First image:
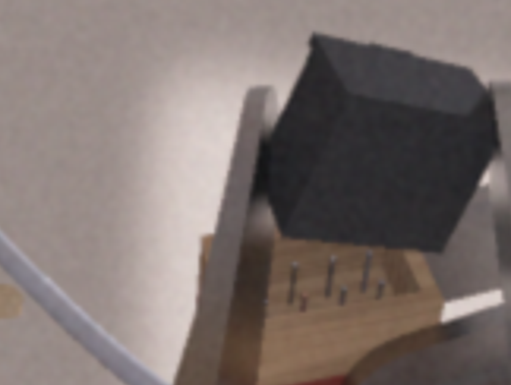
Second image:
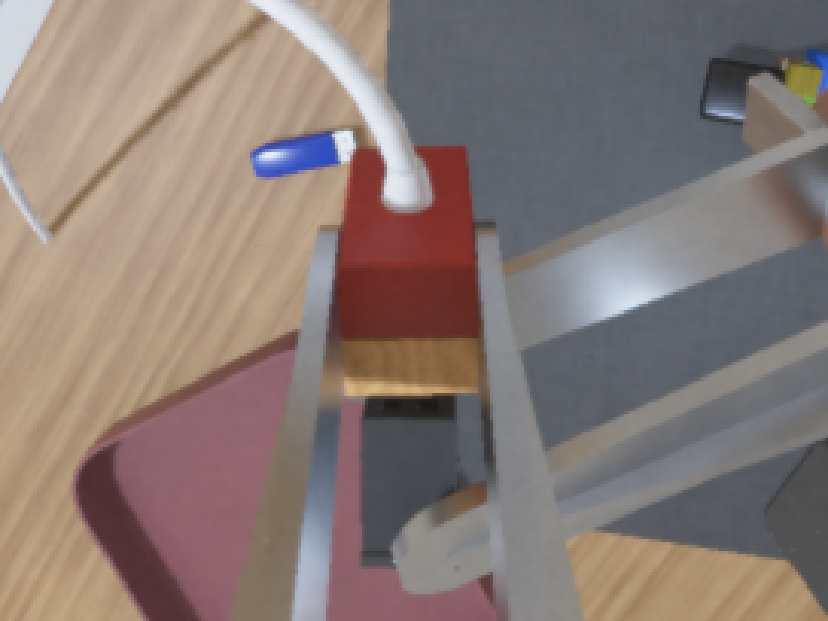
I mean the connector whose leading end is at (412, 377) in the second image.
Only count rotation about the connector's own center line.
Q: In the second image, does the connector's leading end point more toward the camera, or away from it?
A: toward
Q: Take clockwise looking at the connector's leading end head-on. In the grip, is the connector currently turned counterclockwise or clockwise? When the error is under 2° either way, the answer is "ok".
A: clockwise
